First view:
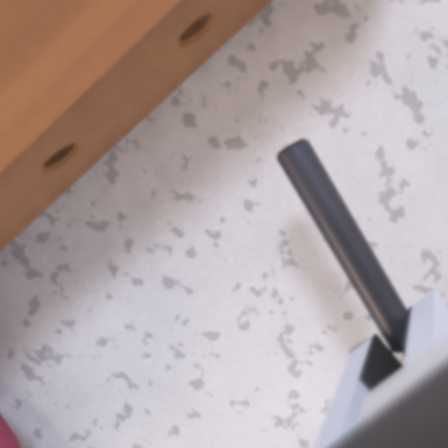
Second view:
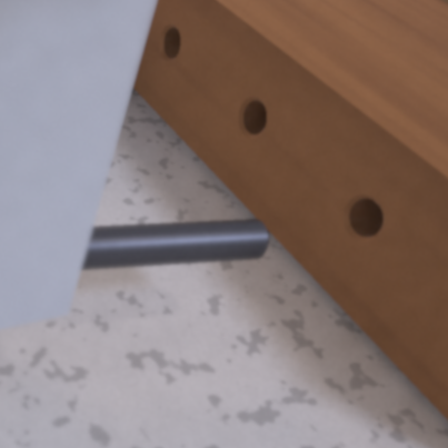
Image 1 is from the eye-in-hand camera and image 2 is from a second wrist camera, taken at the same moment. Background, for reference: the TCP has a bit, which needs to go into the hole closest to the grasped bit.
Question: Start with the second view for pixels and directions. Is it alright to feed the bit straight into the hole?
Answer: No. Swing the bit's rear end 7° down in the image and 5° towards the camera, pivoting on its leading end. Then push it straight in.
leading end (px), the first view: (290, 146)
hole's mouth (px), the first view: (197, 30)
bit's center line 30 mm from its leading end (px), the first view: (400, 332)
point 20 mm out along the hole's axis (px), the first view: (300, 158)
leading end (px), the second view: (258, 239)
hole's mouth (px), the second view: (362, 218)
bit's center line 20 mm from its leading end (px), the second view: (114, 246)
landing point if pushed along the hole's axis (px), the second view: (362, 218)
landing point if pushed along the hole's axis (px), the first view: (197, 30)

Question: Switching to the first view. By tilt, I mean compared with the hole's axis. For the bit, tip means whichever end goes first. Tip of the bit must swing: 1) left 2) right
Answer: 1

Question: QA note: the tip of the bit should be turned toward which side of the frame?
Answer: Left
